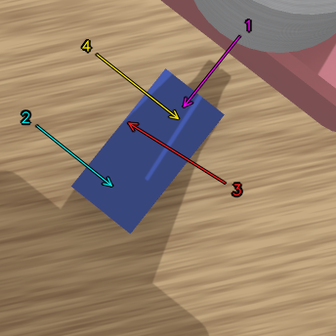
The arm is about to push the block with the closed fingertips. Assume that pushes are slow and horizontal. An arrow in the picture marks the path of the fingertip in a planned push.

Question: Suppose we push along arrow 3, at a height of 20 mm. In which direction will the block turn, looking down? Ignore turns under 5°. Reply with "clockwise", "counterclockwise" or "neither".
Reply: counterclockwise
